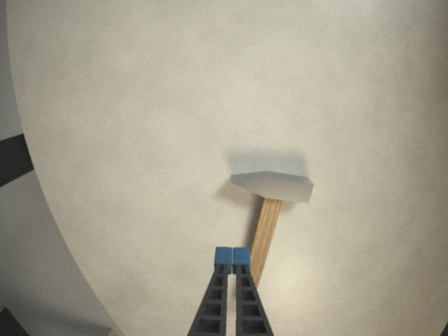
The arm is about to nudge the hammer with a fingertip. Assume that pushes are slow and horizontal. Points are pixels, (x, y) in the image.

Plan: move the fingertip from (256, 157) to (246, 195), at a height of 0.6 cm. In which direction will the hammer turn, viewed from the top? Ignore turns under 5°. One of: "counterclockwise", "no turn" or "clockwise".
counterclockwise
